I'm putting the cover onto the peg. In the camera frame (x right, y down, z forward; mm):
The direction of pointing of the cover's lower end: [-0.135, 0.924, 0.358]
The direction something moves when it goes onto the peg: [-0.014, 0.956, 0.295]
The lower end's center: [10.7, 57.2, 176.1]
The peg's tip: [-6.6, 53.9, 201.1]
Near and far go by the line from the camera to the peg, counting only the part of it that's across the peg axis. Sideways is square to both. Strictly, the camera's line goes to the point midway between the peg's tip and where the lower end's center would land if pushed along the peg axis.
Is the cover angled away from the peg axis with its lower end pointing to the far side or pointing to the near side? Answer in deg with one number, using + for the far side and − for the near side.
4
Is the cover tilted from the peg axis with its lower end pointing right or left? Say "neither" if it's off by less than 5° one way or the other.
left
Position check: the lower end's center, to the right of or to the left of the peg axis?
right
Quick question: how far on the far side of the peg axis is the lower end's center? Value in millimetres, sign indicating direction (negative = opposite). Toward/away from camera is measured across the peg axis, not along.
-24.5
